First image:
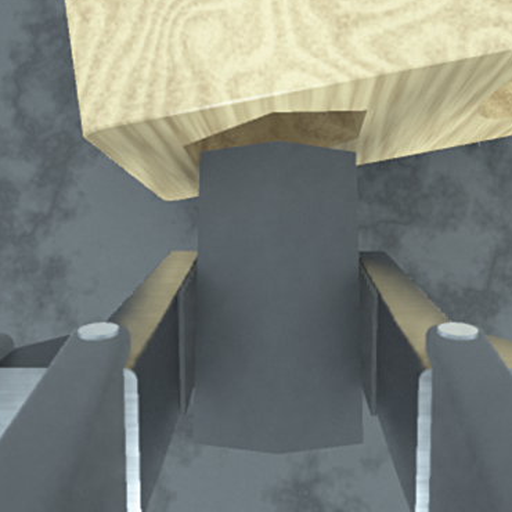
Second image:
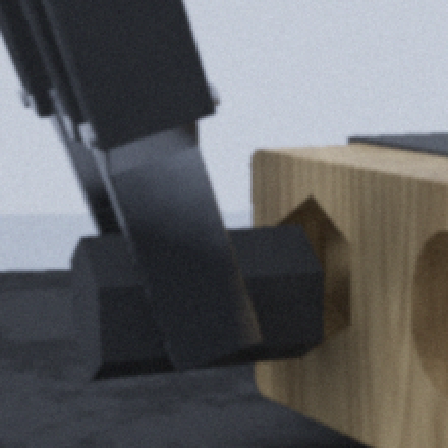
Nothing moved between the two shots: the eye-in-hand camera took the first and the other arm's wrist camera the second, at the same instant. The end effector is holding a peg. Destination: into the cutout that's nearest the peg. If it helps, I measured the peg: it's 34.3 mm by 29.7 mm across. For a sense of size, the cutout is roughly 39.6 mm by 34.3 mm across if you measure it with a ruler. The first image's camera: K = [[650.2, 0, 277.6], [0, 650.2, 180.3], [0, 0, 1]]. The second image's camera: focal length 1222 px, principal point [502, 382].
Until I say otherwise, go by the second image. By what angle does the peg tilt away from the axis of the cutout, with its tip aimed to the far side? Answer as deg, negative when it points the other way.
-10

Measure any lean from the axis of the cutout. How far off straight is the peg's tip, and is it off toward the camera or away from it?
10°, toward the camera

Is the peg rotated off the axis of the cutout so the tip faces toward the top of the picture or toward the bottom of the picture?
down

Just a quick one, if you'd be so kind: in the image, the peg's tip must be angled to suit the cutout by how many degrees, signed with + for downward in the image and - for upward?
-3°

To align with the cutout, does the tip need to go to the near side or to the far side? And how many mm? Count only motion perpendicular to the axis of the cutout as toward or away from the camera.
near side, 1.6 mm

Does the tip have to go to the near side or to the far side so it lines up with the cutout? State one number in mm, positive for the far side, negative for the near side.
-1.6

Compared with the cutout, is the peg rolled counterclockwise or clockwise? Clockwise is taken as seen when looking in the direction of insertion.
clockwise

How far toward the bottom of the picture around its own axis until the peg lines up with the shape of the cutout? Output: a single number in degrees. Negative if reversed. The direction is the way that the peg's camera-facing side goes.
-2

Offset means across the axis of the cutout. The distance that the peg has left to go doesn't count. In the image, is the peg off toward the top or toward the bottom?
Bottom

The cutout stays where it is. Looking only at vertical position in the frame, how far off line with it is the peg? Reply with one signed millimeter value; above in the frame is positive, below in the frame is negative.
-4.3 mm
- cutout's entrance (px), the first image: [276, 141]
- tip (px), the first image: [278, 162]
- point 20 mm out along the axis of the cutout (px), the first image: [296, 241]
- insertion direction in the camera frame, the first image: [-0.19, -0.96, 0.20]
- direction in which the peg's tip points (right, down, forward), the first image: [0.00, -0.98, 0.19]
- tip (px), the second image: [301, 292]
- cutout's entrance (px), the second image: [312, 273]
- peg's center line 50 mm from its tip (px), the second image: [95, 309]
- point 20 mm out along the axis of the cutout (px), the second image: [240, 282]
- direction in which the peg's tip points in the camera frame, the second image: [0.87, -0.11, 0.48]
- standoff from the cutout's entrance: 3.0 mm
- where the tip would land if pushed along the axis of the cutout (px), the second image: [311, 291]
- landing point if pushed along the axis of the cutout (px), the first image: [275, 148]
